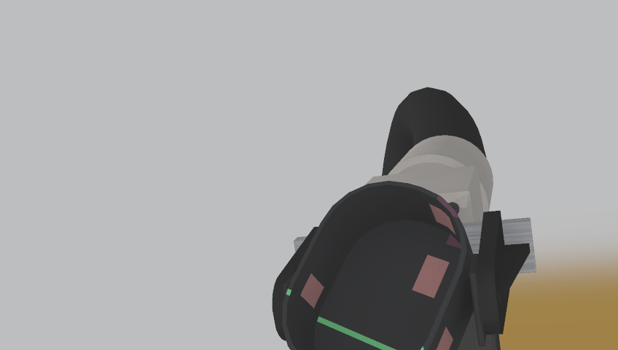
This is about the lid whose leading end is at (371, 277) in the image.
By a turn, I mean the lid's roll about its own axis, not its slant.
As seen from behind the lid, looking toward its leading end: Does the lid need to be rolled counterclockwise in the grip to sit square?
No
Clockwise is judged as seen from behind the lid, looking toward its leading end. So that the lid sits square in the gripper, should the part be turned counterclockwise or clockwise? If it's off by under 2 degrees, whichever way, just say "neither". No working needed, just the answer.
Clockwise
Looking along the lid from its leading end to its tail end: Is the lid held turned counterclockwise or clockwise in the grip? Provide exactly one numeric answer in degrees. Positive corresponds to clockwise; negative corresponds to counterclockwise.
24
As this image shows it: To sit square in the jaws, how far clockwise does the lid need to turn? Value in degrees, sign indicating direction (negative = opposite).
-24
